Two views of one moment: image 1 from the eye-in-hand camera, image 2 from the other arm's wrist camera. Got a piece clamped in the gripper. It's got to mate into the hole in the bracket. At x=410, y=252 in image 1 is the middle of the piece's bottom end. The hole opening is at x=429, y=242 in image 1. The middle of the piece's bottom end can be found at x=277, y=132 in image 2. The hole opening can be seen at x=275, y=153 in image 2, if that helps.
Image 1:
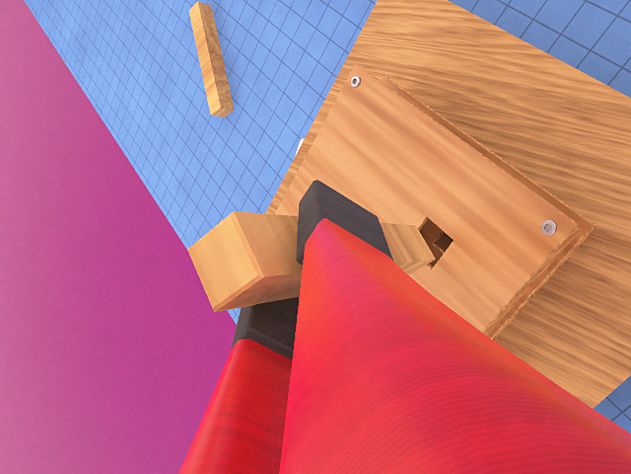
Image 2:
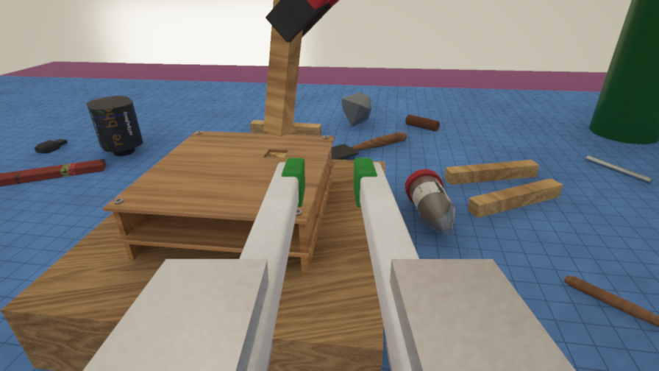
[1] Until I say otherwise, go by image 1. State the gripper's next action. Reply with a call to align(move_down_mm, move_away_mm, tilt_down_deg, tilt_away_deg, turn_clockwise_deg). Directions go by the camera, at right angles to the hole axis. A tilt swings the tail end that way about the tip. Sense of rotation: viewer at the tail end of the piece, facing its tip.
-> align(-2.9, 1.3, 0, 11, -19)
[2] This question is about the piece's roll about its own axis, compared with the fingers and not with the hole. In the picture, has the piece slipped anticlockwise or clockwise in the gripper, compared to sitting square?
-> clockwise
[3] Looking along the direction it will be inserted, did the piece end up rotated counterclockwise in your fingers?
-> No
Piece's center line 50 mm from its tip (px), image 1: x=339, y=256
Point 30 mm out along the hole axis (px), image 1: x=382, y=244
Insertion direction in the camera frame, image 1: [0.67, -0.01, 0.74]
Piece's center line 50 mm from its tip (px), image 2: x=285, y=50
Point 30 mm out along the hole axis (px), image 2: x=272, y=109
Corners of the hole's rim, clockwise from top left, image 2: x=268, y=149, x=288, y=150, x=283, y=158, x=263, y=157
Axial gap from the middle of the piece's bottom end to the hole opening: 15.4 mm
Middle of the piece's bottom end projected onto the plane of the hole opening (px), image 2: x=279, y=154
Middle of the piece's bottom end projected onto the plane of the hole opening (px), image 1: x=432, y=250
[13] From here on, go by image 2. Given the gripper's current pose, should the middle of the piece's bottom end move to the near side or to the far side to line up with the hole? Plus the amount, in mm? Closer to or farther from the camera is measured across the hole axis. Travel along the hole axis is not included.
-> Far side, 2.0 mm
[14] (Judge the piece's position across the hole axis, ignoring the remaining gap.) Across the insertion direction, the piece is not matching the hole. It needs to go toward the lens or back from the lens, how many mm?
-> Back from the lens, 2.0 mm.
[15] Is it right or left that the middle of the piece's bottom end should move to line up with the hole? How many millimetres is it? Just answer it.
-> Left, 2.4 mm
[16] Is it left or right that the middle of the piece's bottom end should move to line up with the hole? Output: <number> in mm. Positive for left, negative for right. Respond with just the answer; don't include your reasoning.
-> 2.4
